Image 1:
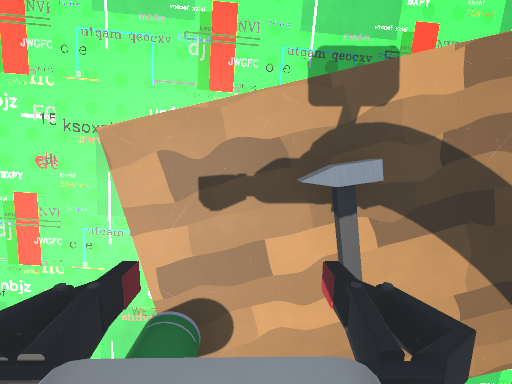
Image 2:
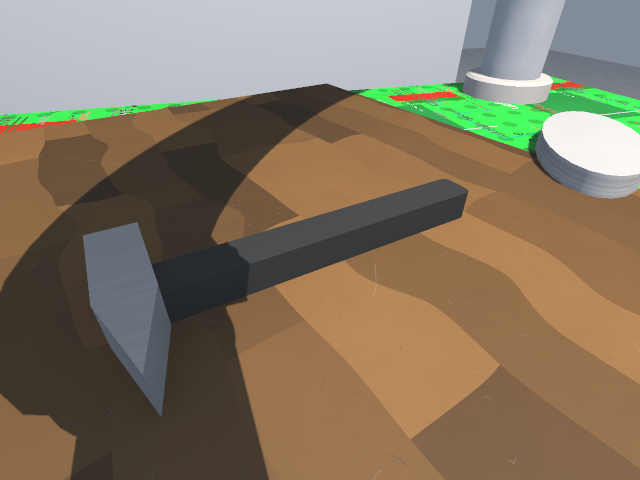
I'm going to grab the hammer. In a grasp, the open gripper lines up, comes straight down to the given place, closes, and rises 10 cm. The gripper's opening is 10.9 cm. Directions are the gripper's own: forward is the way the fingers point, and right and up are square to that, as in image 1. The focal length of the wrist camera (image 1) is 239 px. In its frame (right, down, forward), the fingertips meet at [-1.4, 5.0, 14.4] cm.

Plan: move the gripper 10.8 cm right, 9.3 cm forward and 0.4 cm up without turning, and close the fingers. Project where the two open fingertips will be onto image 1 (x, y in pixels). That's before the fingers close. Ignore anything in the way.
[293, 224] and [401, 225]

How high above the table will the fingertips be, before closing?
1.8 cm

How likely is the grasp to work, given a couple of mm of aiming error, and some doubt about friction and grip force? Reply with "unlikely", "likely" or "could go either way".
unlikely
